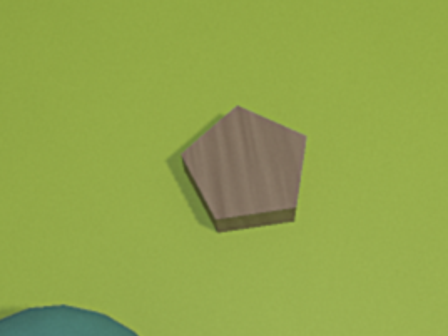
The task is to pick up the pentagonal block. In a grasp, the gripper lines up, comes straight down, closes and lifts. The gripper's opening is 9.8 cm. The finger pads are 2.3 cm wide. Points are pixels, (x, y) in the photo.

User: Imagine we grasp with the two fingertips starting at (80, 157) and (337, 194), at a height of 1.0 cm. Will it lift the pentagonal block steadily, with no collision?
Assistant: Yes.
